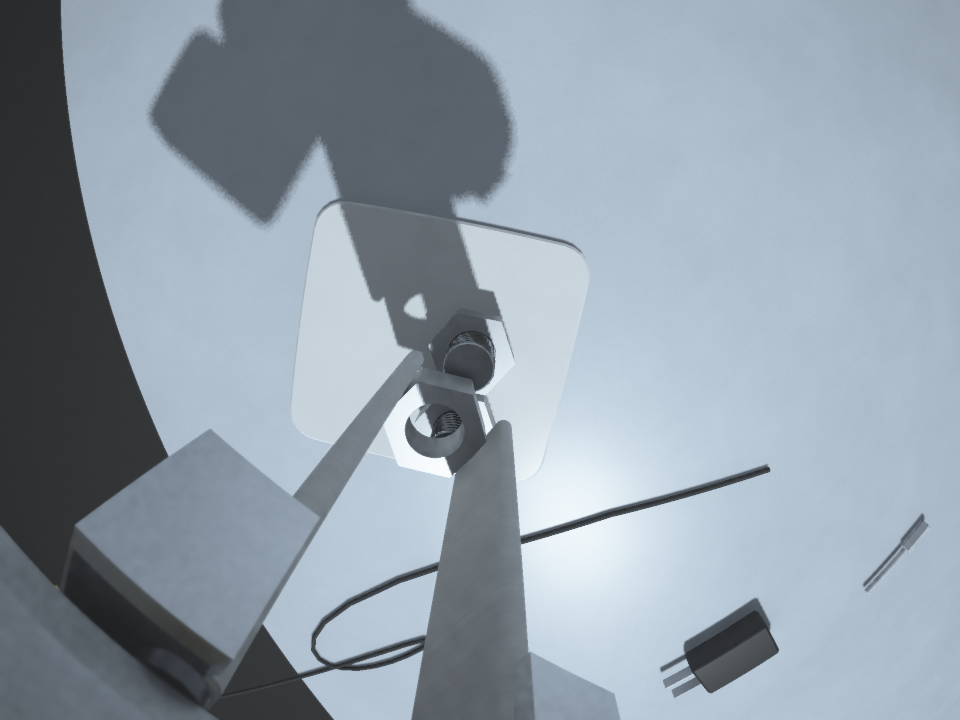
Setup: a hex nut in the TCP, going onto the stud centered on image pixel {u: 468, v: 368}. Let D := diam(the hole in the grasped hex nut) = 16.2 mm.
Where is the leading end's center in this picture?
(436, 413)

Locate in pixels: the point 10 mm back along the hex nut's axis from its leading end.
(435, 426)

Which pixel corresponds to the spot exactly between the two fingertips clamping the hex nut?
(440, 416)

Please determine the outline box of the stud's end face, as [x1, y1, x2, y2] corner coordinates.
[444, 344, 493, 391]

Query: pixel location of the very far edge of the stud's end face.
(461, 390)

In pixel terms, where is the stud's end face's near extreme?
(475, 345)

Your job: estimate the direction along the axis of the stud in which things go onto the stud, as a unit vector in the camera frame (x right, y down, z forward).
[0.03, -0.22, 0.97]

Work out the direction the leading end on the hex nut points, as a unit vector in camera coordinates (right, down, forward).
[-0.05, -0.27, 0.96]

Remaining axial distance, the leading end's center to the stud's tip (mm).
Can't tell exactly when looking along the axis: about 0 to 14 mm. A side view would settle it.

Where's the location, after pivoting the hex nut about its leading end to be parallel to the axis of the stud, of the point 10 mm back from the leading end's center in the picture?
(432, 424)

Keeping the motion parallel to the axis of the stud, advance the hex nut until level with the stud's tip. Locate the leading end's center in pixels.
(437, 409)

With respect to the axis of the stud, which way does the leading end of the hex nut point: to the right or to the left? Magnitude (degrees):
left, 5°

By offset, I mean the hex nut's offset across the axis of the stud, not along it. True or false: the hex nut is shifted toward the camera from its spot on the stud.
False

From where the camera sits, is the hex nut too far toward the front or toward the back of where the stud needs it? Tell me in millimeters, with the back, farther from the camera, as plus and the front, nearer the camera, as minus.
+15.1 mm

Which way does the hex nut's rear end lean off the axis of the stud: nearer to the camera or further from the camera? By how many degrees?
further, 1°

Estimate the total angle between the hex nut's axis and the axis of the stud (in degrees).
5°
